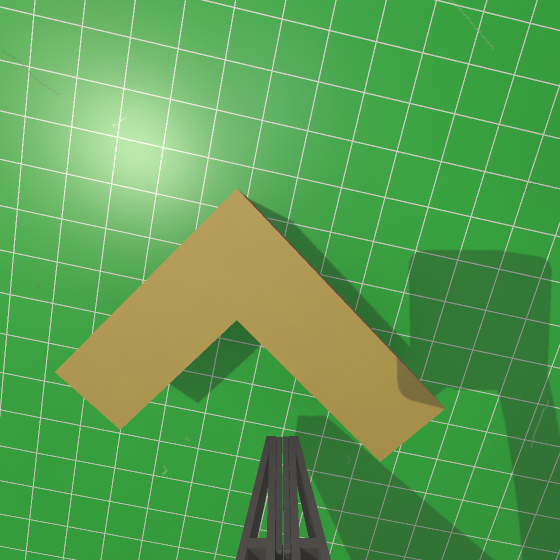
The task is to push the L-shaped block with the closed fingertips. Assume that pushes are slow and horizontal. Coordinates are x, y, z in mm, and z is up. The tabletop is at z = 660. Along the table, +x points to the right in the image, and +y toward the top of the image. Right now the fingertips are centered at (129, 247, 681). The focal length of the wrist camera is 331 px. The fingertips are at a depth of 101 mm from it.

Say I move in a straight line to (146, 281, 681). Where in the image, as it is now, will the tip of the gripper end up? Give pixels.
(343, 339)

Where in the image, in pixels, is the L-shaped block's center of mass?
(256, 321)

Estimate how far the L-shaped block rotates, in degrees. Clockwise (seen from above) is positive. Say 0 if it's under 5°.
-26

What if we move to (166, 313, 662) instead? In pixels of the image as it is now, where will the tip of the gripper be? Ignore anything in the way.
(395, 227)
